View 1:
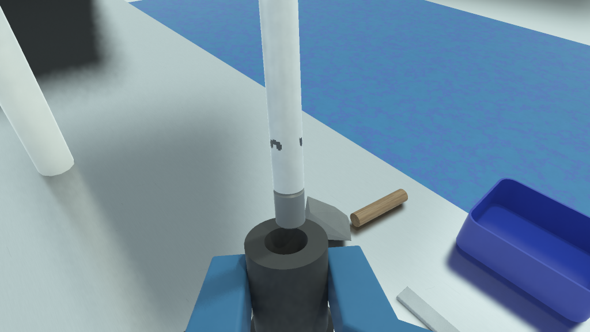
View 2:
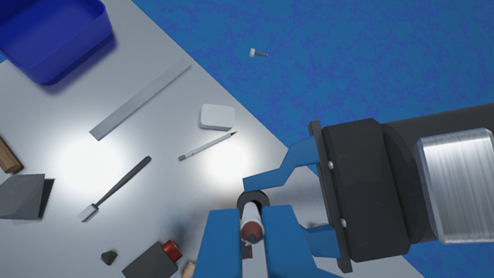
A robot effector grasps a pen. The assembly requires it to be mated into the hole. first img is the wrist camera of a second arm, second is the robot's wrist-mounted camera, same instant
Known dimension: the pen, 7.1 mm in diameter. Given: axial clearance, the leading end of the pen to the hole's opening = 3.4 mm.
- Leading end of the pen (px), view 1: (290, 223)
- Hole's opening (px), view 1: (286, 240)
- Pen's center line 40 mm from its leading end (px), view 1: (281, 48)
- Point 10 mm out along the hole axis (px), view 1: (283, 204)
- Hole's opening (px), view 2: (254, 208)
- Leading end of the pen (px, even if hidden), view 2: (250, 207)
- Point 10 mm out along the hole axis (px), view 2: (254, 210)
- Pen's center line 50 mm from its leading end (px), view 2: (251, 217)
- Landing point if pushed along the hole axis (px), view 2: (250, 207)
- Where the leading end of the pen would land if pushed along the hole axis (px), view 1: (291, 234)

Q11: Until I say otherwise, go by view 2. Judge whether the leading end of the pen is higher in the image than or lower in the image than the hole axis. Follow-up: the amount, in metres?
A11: Higher, 0.0010 m

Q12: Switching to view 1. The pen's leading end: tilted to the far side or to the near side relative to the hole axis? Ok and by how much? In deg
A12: 0°
